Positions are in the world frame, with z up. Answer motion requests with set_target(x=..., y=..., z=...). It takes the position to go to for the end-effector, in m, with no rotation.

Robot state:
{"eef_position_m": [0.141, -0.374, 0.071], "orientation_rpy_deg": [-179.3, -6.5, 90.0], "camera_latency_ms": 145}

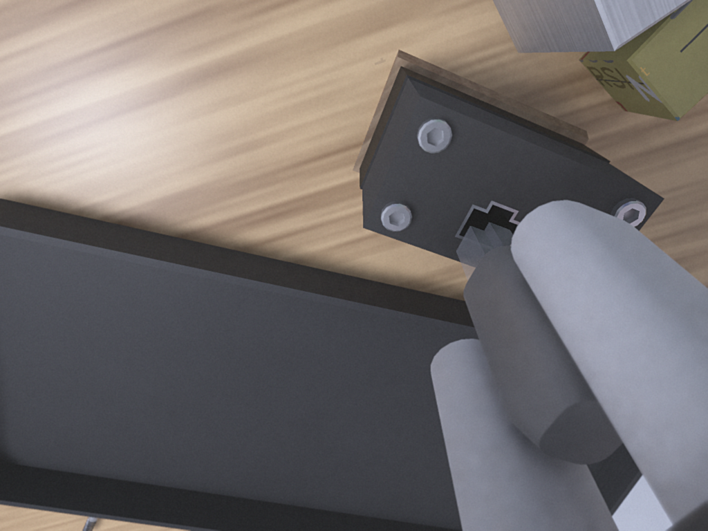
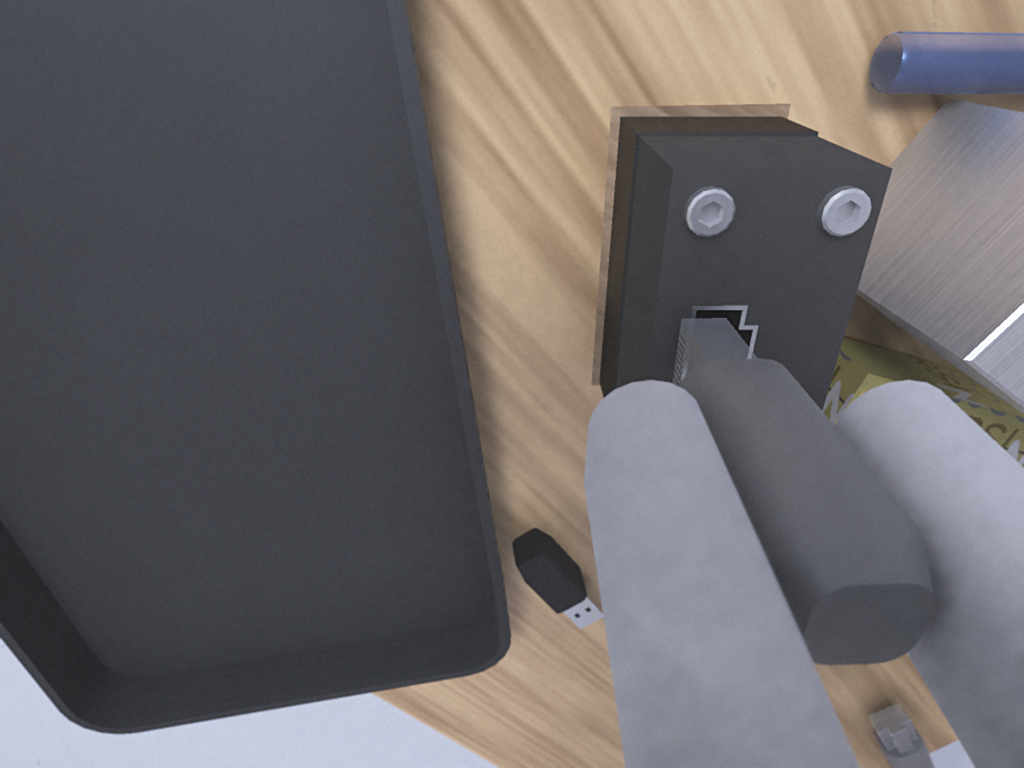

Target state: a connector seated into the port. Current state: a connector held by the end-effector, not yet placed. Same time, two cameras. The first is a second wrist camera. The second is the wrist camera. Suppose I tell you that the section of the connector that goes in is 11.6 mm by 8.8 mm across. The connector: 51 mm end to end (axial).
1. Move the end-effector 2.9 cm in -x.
set_target(x=0.112, y=-0.374, z=0.071)
